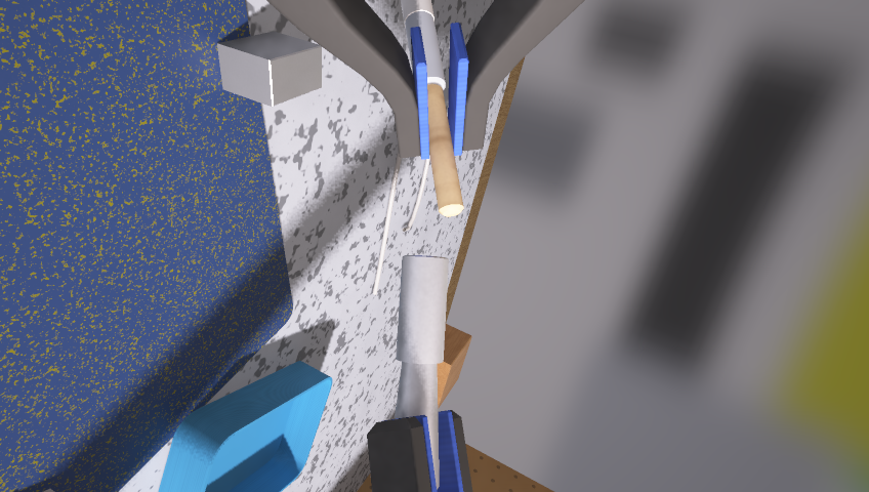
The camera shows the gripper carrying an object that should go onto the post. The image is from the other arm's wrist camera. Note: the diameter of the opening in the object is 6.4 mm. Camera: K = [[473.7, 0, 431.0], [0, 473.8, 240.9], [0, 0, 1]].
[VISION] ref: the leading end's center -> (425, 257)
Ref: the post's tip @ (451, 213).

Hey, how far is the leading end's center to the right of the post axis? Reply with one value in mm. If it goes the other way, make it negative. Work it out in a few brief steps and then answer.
Leading end at (425, 257), post at (451, 213)
Gap along the axis ≈ 10.1 mm
Pushed straight on, it lands at (419, 216)
Its miss has a component of 32.3 px to the left
Scale that way ≈ 4.26 px/mm
Offset = 32.3 / 4.26 = 7.6 mm
Final answer: -7.6
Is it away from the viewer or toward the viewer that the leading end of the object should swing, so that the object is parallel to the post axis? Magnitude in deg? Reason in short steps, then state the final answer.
If it were straight, the object would be seen about 73° from end-on
It's seen about 86° from end-on
Its rear end leans 86 - 73 = 13° away from the viewer, so its leading end points toward the viewer
Final answer: 13 degrees away
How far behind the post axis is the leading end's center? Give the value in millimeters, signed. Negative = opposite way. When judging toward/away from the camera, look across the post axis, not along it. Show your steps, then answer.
Leading end at (425, 257), post at (451, 213)
Gap along the axis ≈ 10.1 mm
Pushed straight on, it lands at (419, 216)
Its miss has a component of 2.0 px toward the viewer
Scale that way ≈ 1.59 px/mm
Offset = 2.0 / 1.59 = 1.3 mm
Final answer: -1.3
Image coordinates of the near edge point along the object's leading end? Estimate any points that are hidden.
(423, 255)
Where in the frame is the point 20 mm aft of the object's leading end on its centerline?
(420, 346)
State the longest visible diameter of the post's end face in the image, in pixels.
18
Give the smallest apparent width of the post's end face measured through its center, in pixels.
7
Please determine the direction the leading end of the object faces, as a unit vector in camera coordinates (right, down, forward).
[0.06, -0.99, 0.10]
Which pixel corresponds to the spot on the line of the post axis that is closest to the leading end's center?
(458, 253)
